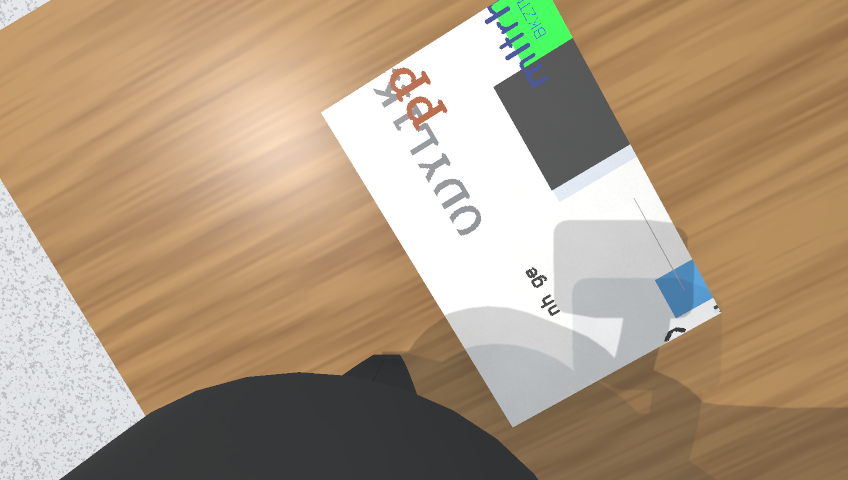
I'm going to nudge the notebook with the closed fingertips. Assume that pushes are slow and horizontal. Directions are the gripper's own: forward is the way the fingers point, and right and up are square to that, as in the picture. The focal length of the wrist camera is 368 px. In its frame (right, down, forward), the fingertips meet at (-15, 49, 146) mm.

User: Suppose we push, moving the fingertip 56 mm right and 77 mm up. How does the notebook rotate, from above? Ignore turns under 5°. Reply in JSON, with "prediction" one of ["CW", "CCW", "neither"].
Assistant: {"prediction": "CW"}
